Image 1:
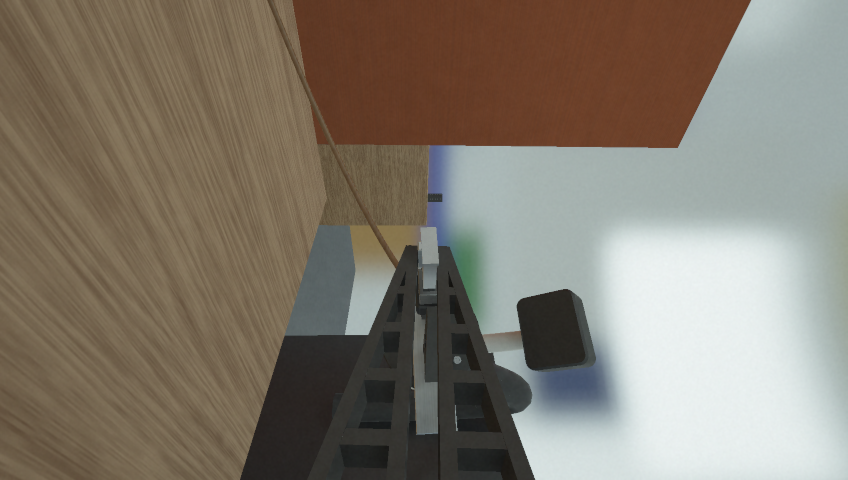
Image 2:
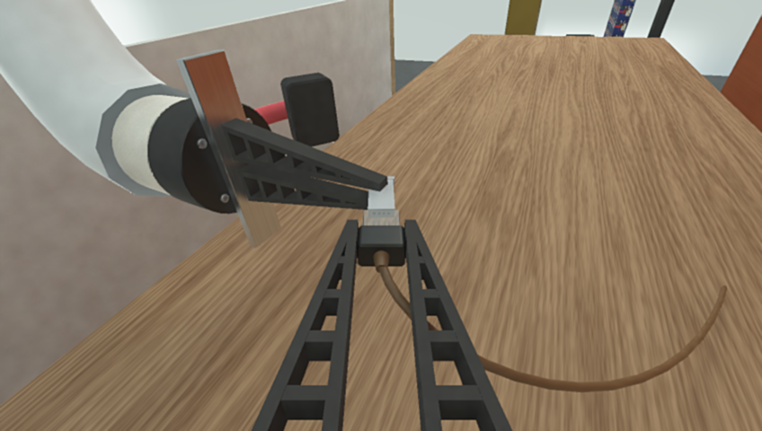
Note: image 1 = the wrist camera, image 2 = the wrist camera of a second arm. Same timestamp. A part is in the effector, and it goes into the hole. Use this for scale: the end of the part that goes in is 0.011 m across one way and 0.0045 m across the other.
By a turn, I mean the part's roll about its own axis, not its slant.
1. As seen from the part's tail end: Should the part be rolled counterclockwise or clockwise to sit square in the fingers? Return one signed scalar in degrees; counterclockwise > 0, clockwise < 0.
-4.8
